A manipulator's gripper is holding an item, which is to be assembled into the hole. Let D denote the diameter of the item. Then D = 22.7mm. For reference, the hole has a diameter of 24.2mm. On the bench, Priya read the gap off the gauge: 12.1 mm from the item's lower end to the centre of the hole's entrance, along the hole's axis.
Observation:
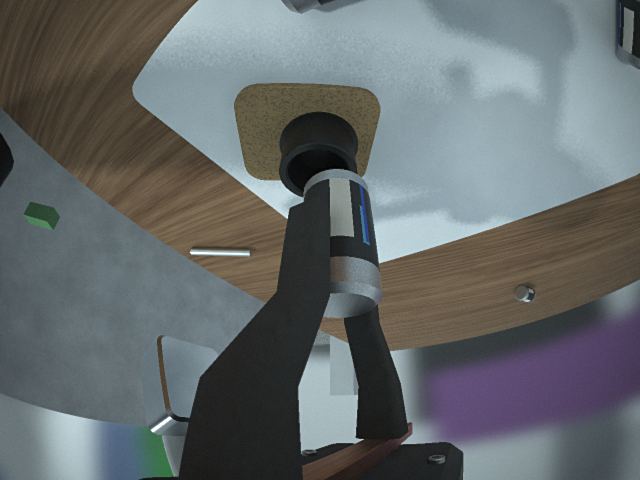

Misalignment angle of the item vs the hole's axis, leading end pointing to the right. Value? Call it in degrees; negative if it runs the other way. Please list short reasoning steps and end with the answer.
Leading end at [335, 190]
30 mm back along its center line: [338, 264]
If it were straight, that would be at [338, 266]
The difference has a component of 0.1 px to the left
At about 3.48 px/mm, that's 0.1 / 3.48 = 0.0 mm
Its tail end leans asin(0.0 / 30) = 0° that way
=> 0

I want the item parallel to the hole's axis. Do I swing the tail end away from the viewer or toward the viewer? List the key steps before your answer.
Leading end at [335, 190]
30 mm back along its center line: [338, 264]
If it were straight, that would be at [338, 266]
The difference has a component of 2.1 px toward the viewer
At about 1.58 px/mm, that's 2.1 / 1.58 = 1.3 mm
Its tail end leans asin(1.3 / 30) = 2° that way, so its leading end points away from the viewer
=> Away

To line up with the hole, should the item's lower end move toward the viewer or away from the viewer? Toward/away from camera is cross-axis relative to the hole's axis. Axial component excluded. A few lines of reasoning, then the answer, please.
Leading end at [335, 190], hole at [318, 174]
Gap along the axis ≈ 12.1 mm
Pushed straight in, it lands at [335, 167]
Its miss has a component of 6.9 px toward the viewer
Scale that way ≈ 1.87 px/mm
Offset = 6.9 / 1.87 = 3.7 mm
=> Away

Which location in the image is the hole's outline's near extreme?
[317, 151]

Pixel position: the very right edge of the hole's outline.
[348, 174]

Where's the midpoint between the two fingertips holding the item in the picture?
[336, 235]

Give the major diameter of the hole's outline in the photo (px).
61 px

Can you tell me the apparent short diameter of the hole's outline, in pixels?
44 px

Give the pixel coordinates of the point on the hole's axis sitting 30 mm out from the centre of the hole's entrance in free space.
[316, 238]

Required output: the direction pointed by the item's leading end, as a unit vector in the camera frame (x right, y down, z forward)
[0.00, -0.83, 0.56]

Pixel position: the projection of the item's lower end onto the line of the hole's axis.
[317, 197]
